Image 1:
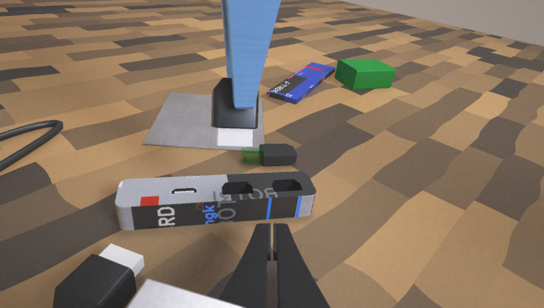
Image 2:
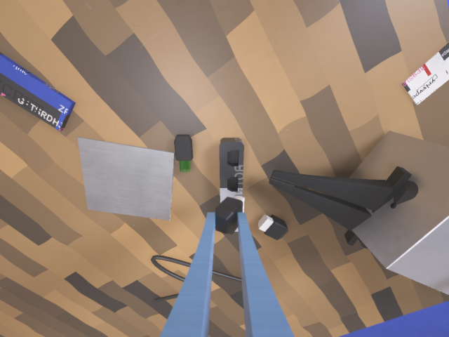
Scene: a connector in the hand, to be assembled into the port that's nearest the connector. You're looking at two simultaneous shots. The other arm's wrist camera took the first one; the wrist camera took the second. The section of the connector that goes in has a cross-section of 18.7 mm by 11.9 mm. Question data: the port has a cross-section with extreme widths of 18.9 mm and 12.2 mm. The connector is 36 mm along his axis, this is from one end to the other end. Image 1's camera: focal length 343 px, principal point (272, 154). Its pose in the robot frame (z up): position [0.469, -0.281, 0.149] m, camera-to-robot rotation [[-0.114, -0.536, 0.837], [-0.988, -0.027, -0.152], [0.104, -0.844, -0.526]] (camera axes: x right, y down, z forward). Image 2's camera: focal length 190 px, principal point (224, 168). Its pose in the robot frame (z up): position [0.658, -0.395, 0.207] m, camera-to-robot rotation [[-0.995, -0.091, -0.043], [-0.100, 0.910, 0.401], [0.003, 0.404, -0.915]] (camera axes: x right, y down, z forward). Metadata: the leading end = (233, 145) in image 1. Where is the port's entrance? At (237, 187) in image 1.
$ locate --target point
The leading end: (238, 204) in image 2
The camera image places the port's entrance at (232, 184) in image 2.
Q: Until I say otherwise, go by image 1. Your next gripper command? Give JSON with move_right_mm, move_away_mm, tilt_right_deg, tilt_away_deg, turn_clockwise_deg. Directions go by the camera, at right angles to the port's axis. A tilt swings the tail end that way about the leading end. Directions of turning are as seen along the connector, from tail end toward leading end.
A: {"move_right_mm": 3.5, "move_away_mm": 5.1, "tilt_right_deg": 2, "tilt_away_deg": -28, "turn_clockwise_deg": 0}
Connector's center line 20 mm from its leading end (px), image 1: (234, 109)
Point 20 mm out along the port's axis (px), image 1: (238, 160)
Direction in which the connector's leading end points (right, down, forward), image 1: [-0.03, 1.00, 0.07]
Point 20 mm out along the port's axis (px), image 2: (233, 193)
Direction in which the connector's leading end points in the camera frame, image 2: [0.47, -0.32, 0.83]
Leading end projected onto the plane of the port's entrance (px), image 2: (236, 187)
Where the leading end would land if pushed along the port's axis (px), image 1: (231, 192)
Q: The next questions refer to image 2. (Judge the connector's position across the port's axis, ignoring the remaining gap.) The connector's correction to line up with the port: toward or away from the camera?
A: Toward
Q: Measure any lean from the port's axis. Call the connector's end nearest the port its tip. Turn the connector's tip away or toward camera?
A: toward
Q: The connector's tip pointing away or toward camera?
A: away
